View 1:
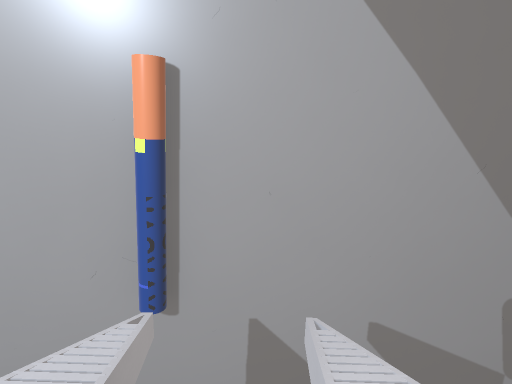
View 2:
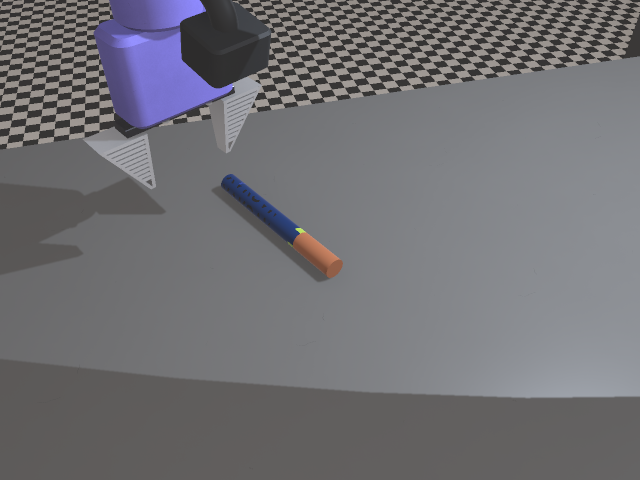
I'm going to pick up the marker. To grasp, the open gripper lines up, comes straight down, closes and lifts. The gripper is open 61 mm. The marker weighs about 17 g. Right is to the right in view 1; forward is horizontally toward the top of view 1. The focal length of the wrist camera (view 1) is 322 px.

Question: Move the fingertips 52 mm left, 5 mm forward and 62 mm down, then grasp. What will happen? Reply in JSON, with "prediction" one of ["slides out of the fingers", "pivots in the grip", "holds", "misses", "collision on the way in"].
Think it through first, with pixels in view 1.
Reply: Open fingertips: [99, 250] and [202, 253]
Their height above the table: 4 mm
Way in: clear.
The fingers overlap it by 12 mm from their tips.
Width at the pads: 15 mm
Once gripped, the pads press on it head-on.
Weight: about 17 g
Center of mass: [151, 192], 37 mm horizontally from the middle of where it's gripped
The pads can hold that.
Answer: {"prediction": "holds"}

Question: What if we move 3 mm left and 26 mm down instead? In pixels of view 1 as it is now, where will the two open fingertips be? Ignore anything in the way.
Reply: [165, 290] and [291, 294]

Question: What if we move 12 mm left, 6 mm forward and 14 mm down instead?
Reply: [135, 293] and [273, 297]
